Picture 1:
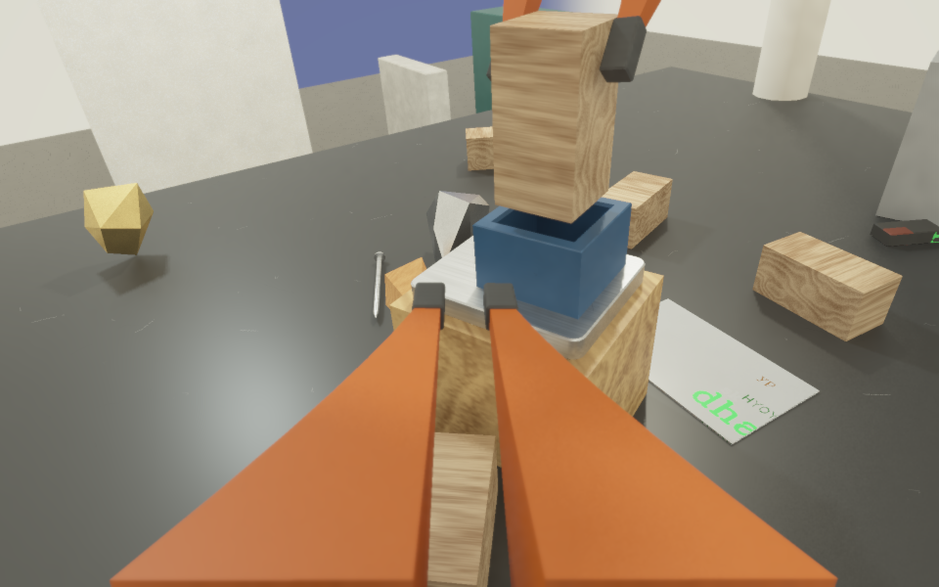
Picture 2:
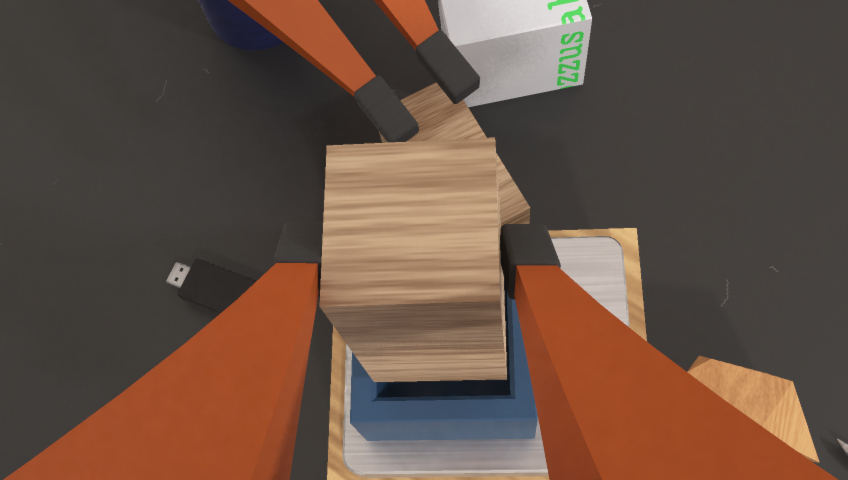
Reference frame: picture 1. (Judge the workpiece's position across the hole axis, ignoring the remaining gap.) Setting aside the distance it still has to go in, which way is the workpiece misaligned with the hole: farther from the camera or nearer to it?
Nearer

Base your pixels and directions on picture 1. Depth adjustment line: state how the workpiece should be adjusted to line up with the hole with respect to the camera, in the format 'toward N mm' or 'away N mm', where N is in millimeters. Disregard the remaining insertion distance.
away 1 mm

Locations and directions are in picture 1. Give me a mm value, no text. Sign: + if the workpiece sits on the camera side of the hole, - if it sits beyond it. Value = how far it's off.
1
